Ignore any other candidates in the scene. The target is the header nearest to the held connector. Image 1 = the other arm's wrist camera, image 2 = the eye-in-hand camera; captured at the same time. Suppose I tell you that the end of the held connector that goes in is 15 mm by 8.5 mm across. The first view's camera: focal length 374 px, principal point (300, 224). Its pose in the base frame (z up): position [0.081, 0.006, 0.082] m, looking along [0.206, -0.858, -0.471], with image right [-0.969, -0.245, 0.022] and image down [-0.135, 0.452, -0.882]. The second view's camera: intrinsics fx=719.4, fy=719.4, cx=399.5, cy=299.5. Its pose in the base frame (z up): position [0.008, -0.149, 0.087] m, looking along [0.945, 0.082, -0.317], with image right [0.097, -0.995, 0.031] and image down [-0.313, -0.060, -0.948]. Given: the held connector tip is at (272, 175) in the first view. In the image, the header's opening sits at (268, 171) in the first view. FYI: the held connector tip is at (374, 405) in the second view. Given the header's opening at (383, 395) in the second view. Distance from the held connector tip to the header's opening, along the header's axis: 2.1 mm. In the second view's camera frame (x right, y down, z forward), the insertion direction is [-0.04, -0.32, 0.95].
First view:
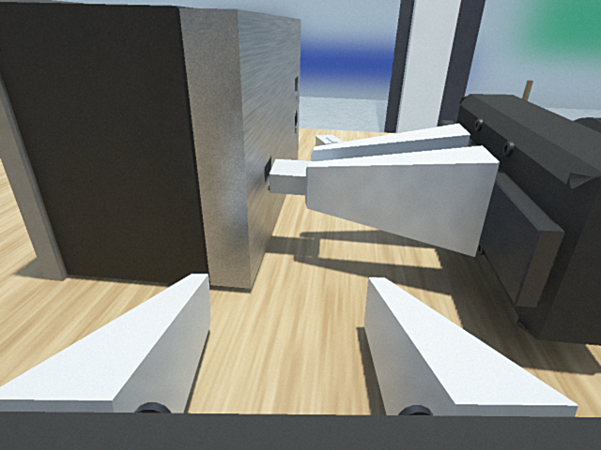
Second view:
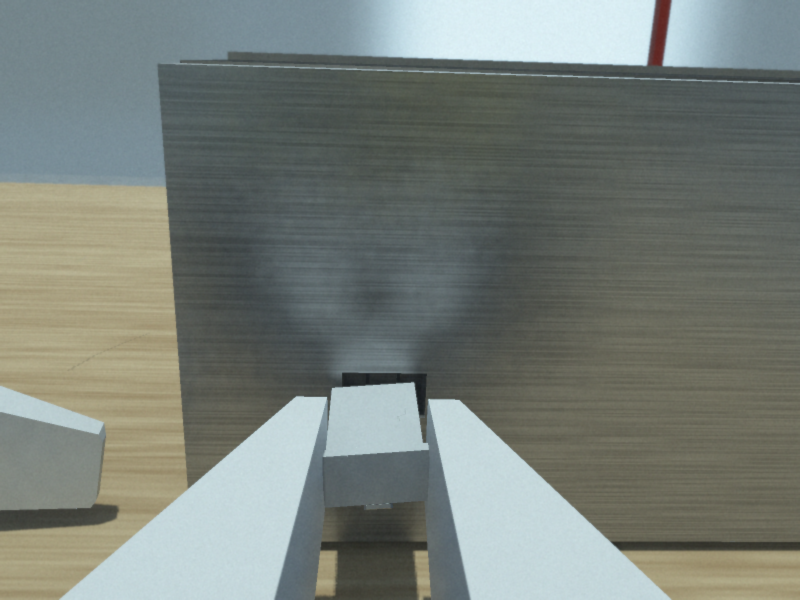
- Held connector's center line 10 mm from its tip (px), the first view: (296, 177)
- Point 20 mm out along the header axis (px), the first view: (315, 174)
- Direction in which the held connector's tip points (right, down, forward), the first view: [-0.99, -0.08, 0.08]
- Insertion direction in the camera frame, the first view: [-0.99, -0.07, 0.09]
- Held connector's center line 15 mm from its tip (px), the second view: (375, 447)
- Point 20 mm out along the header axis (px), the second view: (386, 450)
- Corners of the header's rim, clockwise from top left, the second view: (341, 372), (426, 373), (424, 418), (341, 417)
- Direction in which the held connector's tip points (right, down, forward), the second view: [-0.04, -0.33, 0.94]
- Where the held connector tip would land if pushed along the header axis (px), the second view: (374, 400)
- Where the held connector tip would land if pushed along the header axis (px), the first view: (267, 175)
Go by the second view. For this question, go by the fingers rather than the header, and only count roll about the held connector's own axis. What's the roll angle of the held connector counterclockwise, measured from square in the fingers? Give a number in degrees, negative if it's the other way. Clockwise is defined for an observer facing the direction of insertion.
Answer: 5
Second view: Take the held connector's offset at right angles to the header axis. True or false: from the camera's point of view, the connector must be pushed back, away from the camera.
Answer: False
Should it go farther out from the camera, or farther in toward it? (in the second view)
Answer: Farther in toward the camera, 0.8 mm.
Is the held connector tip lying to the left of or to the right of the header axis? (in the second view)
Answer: Left
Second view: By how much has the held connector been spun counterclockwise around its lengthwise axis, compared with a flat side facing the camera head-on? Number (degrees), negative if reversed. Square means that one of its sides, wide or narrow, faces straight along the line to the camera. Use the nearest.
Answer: 2
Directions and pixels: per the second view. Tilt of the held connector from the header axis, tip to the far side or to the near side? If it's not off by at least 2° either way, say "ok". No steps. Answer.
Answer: ok
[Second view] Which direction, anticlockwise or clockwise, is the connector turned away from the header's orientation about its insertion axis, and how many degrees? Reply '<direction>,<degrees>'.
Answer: anticlockwise,5
